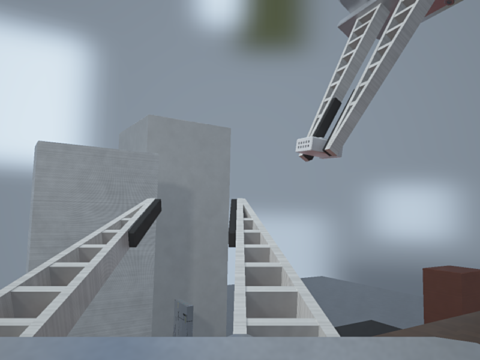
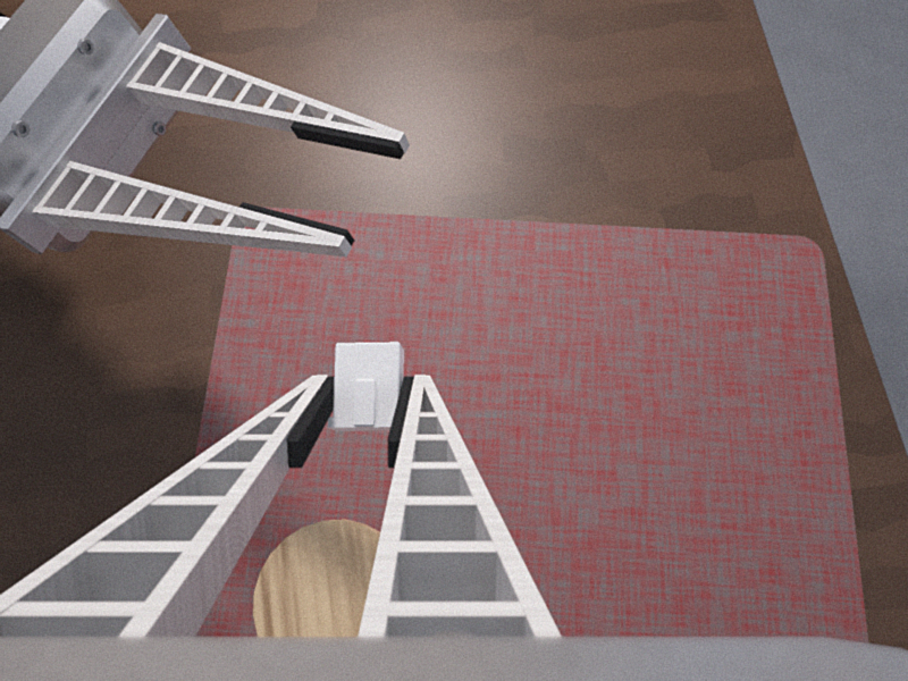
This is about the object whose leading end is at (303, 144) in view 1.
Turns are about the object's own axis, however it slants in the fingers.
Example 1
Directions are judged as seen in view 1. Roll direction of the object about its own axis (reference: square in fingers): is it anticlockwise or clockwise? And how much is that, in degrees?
4.2° clockwise
